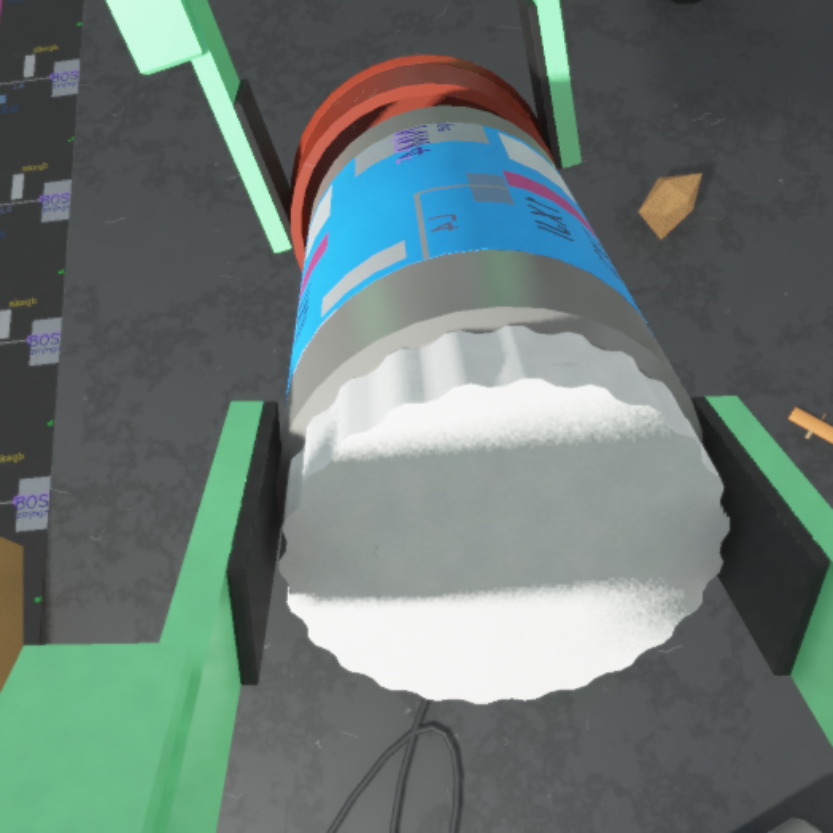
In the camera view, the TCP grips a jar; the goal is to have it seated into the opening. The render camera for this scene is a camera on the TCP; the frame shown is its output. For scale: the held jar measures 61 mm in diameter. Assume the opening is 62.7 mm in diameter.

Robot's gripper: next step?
Move the jar 2 mm left and 2 mm away from the camera. Then guide it straight in.
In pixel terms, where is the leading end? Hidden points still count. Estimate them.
(439, 238)
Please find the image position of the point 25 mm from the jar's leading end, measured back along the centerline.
(448, 286)
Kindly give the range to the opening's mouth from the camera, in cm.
21.0 cm
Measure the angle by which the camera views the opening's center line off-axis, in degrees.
22
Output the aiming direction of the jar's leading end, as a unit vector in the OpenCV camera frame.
[-0.02, -0.60, 0.80]
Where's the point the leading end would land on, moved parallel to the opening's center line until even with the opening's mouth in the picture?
(435, 219)
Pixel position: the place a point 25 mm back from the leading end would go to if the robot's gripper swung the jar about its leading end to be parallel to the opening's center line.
(448, 286)
